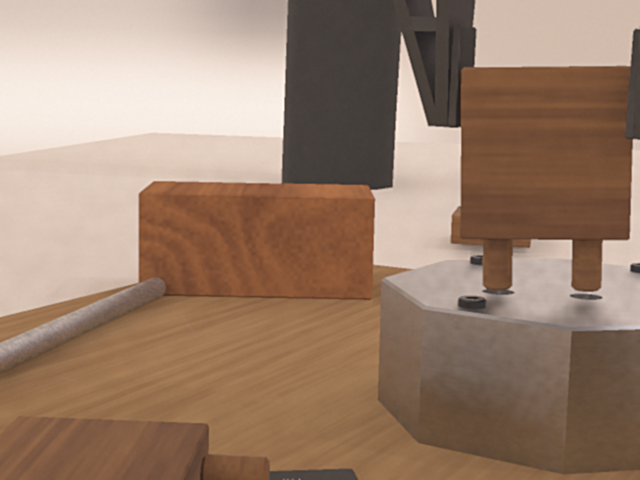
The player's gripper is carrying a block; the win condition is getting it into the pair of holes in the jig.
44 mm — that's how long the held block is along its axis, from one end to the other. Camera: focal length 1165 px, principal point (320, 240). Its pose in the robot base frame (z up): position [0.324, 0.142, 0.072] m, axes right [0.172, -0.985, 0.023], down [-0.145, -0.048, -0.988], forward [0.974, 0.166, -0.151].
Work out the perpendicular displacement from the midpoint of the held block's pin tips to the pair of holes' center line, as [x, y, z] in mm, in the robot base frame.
[3.2, -0.2, 0.0]
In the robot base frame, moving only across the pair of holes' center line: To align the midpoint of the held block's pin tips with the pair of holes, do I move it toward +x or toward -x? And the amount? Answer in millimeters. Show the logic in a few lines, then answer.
Move to the right ≈ 0.1 mm, along [-0.02, -1.00, 0.00]
Move further from the camera ≈ 3.2 mm, along [1.00, -0.02, 0.00]
x: 0.1 × -0.02 + 3.2 × 1.0 = 3.2 mm
Answer: +x, 3.2 mm
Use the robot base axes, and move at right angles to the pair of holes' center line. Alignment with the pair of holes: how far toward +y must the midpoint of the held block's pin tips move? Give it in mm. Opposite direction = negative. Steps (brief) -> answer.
Move to the right ≈ 0.1 mm, along [-0.02, -1.00, 0.00]
Move further from the camera ≈ 3.2 mm, along [1.00, -0.02, 0.00]
y: 0.1 × -1.0 + 3.2 × -0.02 = -0.2 mm
Answer: -0.2
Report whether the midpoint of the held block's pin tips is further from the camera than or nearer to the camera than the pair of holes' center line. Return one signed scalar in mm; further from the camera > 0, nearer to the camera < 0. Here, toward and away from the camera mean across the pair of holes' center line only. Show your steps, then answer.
Tip at (541, 289), pair of holes at (542, 294)
Gap along the axis ≈ 1.6 mm
Pushed straight in, it lands at (541, 297)
Its miss has a component of 3.1 px nearer to the camera
Scale that way ≈ 0.95 px/mm
Offset = 3.1 / 0.95 = 3.3 mm
Answer: -3.3
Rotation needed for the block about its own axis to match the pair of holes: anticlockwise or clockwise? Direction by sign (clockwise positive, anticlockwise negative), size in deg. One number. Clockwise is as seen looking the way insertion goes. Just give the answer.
2
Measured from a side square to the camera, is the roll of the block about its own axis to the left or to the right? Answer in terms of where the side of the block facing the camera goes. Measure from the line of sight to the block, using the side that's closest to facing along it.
Right
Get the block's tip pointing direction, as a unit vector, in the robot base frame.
[0.01, -0.03, -1.00]
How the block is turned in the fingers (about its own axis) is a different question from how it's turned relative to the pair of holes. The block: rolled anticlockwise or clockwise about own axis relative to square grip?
Anticlockwise
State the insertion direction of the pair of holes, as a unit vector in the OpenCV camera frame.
[-0.02, 0.99, 0.15]
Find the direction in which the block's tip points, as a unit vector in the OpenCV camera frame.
[0.01, 0.99, 0.16]
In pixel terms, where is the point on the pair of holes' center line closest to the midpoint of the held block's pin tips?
(542, 286)
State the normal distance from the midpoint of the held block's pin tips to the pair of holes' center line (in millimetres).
3.2 mm
